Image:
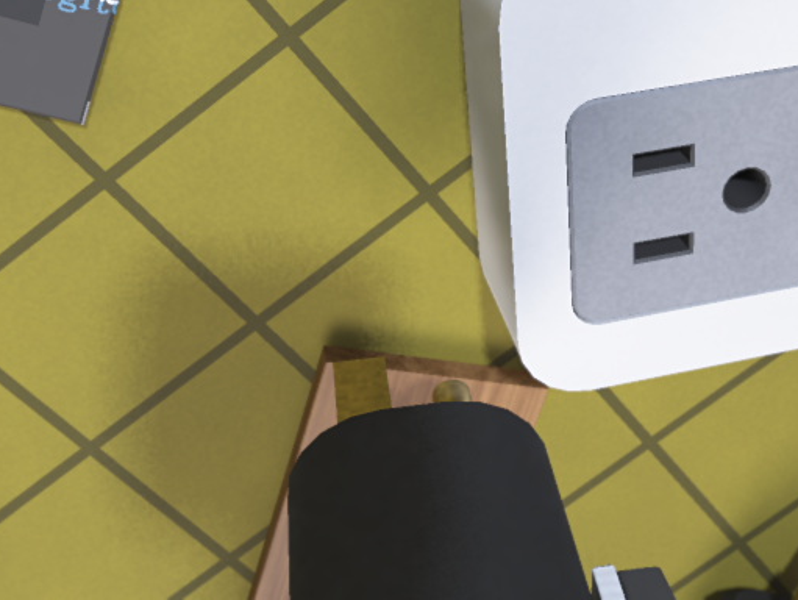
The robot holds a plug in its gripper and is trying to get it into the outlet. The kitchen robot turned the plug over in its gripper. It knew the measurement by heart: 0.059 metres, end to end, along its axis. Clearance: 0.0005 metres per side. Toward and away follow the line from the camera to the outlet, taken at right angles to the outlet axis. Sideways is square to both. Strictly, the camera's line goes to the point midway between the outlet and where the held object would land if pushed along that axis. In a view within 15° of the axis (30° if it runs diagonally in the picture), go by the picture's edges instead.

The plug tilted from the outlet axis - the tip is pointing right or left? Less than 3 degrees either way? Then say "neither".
Right
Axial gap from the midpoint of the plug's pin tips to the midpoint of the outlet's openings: 4 mm

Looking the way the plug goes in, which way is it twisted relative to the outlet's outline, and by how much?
Clockwise, 2°

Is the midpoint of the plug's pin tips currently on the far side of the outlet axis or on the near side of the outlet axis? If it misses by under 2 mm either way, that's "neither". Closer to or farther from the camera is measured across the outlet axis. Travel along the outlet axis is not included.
Far side

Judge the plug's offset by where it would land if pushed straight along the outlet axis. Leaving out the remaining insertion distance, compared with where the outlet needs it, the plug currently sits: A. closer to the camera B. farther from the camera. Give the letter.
B
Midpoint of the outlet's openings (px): (702, 198)
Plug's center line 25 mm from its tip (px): (431, 570)
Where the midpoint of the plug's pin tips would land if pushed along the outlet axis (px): (398, 378)
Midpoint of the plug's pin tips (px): (403, 397)
